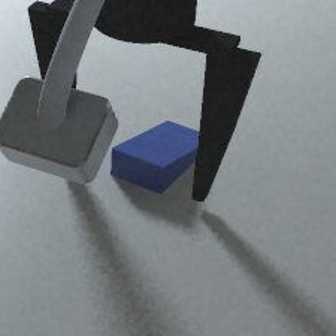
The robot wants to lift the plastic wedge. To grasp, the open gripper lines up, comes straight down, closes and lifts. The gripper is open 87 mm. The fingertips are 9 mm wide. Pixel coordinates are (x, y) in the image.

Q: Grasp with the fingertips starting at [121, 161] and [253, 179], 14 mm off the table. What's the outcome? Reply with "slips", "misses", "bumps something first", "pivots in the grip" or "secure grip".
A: bumps something first
